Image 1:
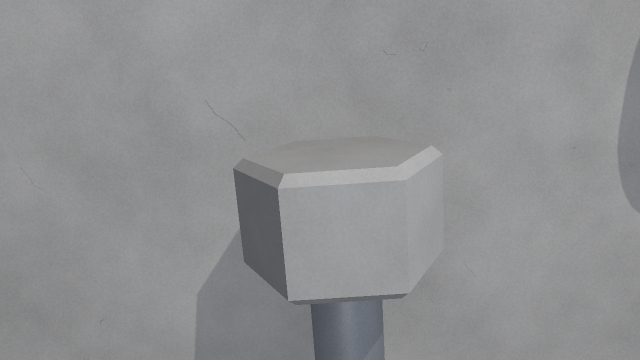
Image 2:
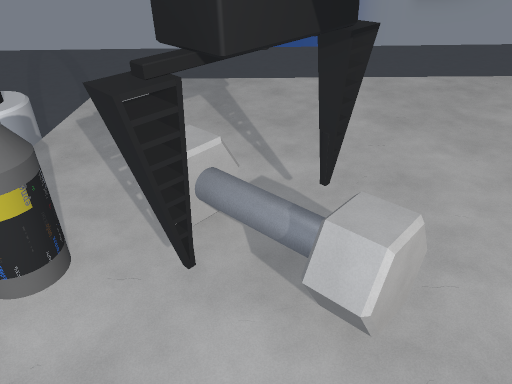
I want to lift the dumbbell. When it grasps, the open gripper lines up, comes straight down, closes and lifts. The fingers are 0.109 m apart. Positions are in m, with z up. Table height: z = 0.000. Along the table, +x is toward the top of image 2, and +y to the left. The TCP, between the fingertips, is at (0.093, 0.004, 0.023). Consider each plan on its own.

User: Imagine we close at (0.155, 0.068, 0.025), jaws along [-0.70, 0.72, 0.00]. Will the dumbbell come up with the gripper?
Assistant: No

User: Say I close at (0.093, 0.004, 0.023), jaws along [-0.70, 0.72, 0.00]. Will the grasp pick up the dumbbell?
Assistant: Yes.

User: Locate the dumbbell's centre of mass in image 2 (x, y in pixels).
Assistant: (264, 211)

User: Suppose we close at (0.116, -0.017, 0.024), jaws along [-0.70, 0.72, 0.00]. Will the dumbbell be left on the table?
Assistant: No.
